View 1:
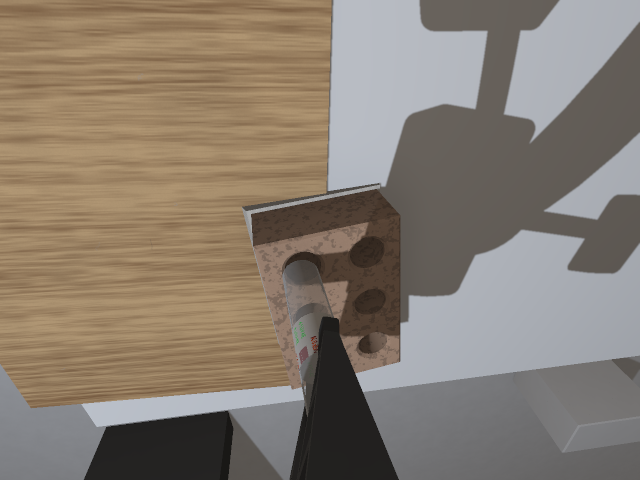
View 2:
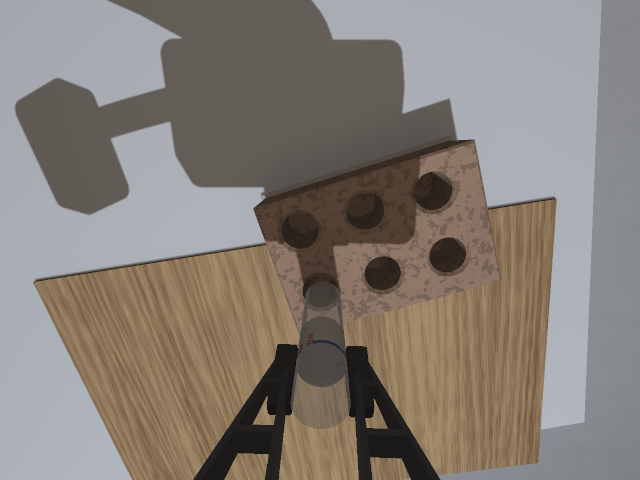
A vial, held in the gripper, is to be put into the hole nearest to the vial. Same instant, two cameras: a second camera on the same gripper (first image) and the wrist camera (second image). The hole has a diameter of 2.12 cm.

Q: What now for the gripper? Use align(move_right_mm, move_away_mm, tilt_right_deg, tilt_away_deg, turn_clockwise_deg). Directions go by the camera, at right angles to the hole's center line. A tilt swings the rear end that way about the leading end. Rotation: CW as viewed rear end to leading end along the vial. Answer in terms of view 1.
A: align(2.5, -1.0, 0, 0, 0)
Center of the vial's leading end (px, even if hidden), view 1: (300, 274)
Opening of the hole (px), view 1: (303, 269)
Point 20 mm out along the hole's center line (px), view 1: (309, 291)
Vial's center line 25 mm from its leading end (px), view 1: (307, 303)
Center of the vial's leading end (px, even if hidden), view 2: (323, 297)
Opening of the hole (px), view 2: (319, 292)
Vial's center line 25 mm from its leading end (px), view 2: (322, 317)
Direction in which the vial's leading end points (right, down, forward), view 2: [0.02, -0.26, 0.97]
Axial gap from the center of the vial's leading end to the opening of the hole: 2 mm
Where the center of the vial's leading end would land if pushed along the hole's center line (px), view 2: (323, 295)
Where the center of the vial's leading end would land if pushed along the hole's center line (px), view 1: (299, 271)
